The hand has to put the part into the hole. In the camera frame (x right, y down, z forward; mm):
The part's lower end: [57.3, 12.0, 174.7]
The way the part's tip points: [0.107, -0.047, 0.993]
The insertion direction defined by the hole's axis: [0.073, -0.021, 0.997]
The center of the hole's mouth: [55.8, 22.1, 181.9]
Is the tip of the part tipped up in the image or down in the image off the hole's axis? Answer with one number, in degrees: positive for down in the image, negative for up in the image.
-2

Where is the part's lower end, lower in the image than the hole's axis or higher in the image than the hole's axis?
higher

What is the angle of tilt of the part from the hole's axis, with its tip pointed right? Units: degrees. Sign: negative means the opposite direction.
2

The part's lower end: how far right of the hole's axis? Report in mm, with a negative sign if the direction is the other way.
2.0
